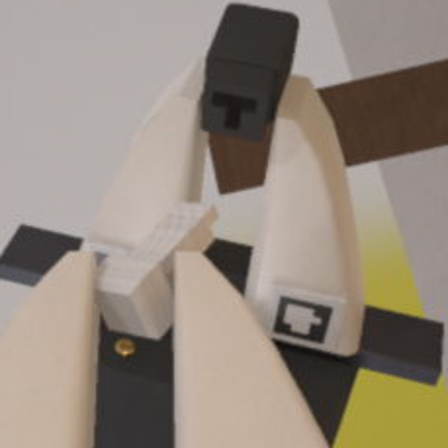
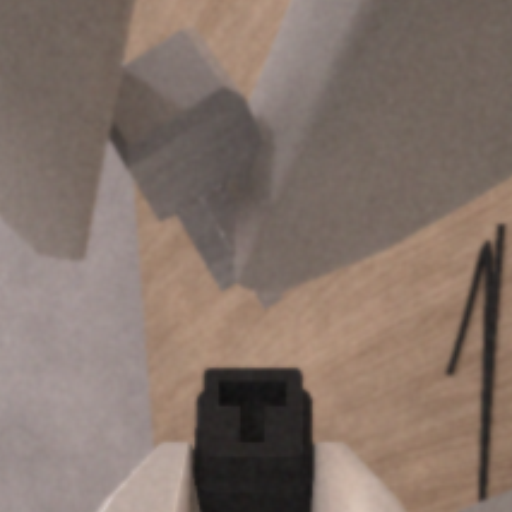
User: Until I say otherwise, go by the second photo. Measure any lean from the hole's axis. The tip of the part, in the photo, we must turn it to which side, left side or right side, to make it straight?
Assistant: left

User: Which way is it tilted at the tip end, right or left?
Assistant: right

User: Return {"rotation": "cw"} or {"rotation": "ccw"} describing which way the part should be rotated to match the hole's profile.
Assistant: {"rotation": "cw"}

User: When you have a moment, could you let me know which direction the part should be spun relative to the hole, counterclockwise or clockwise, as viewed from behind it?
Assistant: Clockwise

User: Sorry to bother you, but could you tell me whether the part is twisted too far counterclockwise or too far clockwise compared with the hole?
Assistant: Counterclockwise

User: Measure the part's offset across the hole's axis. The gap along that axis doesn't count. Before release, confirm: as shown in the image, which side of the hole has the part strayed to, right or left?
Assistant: Right

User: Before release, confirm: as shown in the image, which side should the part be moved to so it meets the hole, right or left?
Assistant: Left

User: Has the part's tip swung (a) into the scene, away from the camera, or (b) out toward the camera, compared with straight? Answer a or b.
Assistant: b
